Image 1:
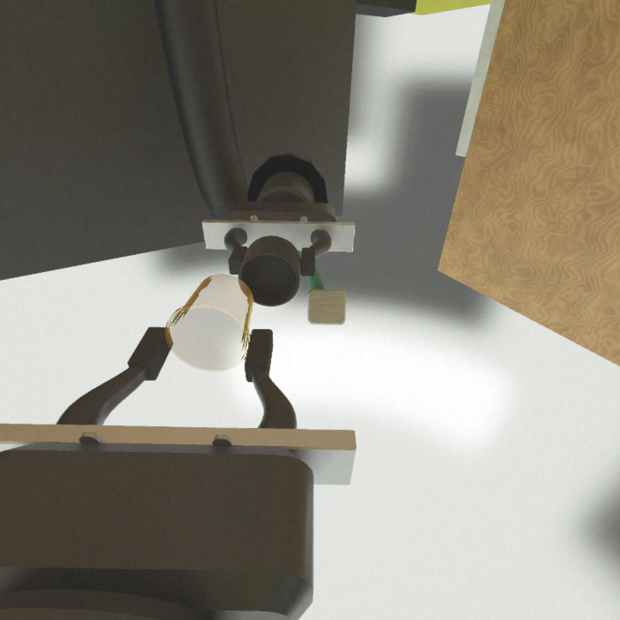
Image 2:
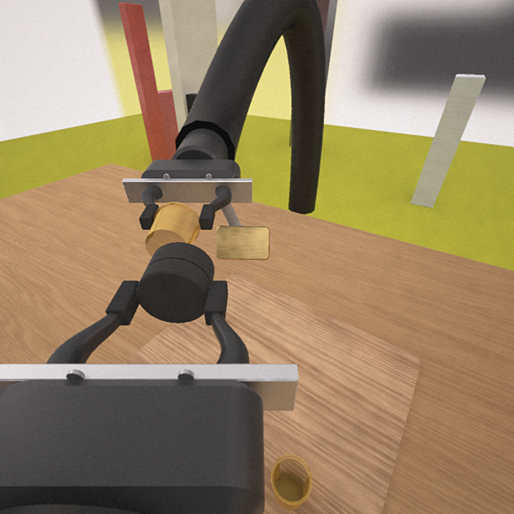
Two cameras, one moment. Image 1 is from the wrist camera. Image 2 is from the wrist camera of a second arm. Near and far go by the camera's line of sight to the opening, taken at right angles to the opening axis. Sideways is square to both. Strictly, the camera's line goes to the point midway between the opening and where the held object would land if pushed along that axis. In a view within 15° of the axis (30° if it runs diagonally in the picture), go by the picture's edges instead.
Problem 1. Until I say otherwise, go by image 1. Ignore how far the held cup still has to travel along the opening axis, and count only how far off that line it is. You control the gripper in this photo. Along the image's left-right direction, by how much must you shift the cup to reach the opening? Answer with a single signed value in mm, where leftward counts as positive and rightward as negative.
-17.4 mm
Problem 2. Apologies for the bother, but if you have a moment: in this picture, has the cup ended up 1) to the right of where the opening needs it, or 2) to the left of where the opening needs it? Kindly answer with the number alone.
2
